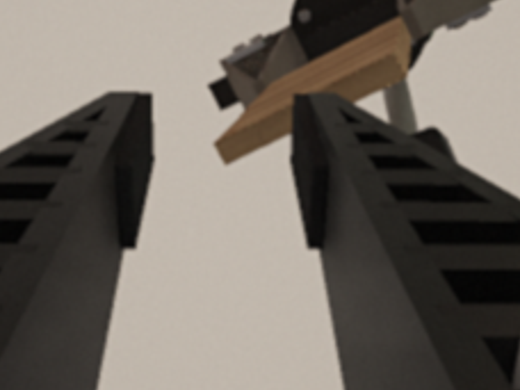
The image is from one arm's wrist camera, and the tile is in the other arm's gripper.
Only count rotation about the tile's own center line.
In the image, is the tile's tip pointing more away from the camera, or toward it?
toward

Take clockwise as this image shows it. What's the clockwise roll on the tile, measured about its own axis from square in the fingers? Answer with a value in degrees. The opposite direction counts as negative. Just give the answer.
-1.6

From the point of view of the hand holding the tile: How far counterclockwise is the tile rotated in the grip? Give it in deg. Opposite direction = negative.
-1.6

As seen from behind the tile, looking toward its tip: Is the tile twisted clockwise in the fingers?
yes
